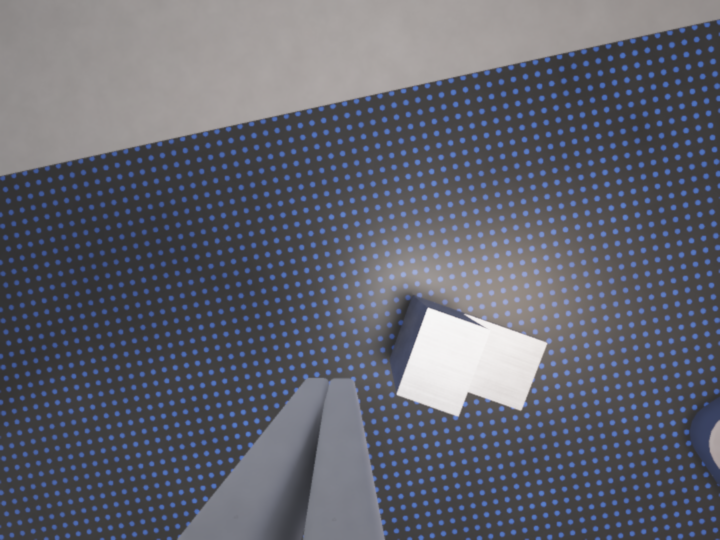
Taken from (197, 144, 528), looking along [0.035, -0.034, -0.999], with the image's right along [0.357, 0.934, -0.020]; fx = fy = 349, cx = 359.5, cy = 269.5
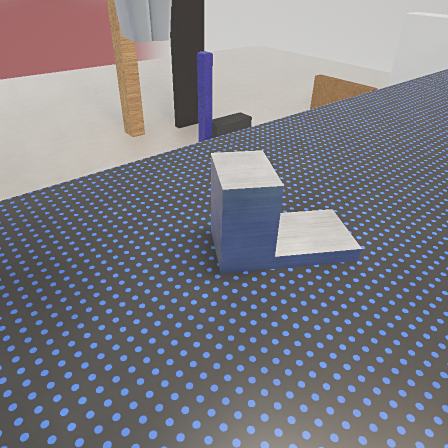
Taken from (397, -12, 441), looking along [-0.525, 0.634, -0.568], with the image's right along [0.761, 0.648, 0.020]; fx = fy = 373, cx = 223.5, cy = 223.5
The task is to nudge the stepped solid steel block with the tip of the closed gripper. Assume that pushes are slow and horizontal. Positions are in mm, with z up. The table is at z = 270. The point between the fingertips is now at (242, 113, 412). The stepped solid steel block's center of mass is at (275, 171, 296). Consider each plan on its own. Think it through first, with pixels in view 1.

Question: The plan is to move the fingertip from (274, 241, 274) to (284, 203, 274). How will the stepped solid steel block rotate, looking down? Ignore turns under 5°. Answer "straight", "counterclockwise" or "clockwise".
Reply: Center of mass: (446, 350)
Path: (529, 306) to (485, 337)
Looking along the push, its line passes 17 mm left of the center of mass.
Pushing on the left turns it clockwise.
Answer: clockwise

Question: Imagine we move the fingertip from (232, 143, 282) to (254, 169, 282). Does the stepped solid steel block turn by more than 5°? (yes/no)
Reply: Center of mass: (446, 350)
Path: (382, 302) to (428, 318)
Looking along the push, its line passes 14 mm left of the center of mass.
Pushing on the left turns it clockwise.
Answer: yes

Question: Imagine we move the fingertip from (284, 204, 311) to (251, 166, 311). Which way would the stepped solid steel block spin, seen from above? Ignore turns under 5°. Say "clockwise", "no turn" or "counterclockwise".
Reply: Center of mass: (446, 350)
Path: (506, 350) to (430, 323)
Looking along the push, its line passes 15 mm right of the center of mass.
Pushing on the right turns it counterclockwise.
Answer: counterclockwise

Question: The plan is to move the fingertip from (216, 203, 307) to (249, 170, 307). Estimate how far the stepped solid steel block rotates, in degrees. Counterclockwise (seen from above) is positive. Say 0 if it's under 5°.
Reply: Center of mass: (446, 350)
Path: (465, 249) to (433, 317)
Looking along the push, its line passes 20 mm right of the center of mass.
Pushing on the right turns it counterclockwise.
Answer: 19

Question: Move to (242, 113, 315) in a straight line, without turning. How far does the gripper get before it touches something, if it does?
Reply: Path of the gripper's tip: (329, 411) to (346, 340)
Height above the table: 142 mm to 45 mm
Nothing is in the way.
Answer: All the way

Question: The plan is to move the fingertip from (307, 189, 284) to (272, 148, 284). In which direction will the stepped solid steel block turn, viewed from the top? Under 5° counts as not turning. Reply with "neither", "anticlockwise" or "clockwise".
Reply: Center of mass: (446, 350)
Path: (481, 377) to (410, 352)
Looking along the push, its line passes 12 mm left of the center of mass.
Pushing on the left turns it clockwise.
Answer: clockwise
